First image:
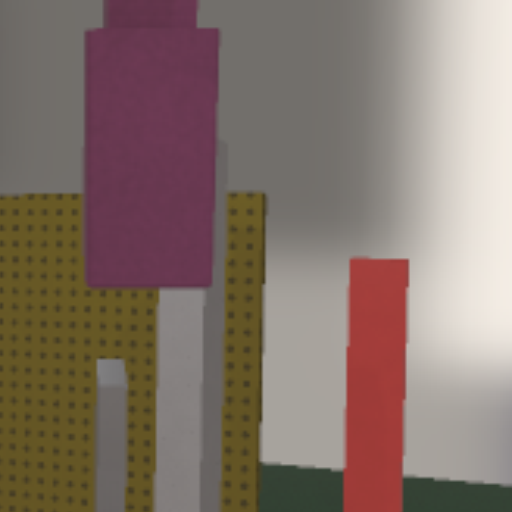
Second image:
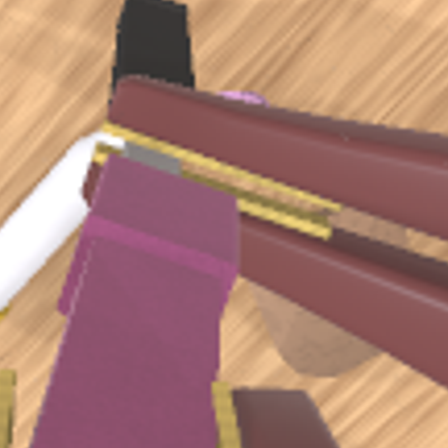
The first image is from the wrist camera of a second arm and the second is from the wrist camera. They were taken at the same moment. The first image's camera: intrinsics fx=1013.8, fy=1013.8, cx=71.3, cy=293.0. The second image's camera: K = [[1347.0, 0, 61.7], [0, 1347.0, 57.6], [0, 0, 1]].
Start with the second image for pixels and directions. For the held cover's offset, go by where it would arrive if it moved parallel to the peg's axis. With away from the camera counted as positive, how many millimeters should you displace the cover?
3 mm
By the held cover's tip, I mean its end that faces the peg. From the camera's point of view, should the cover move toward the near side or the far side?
Toward the far side.
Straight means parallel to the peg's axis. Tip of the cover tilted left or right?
Right
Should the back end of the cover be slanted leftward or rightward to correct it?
It should be slanted rightward.
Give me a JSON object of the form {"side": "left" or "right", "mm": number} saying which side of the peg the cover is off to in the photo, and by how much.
{"side": "right", "mm": 1}
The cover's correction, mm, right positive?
-1 mm
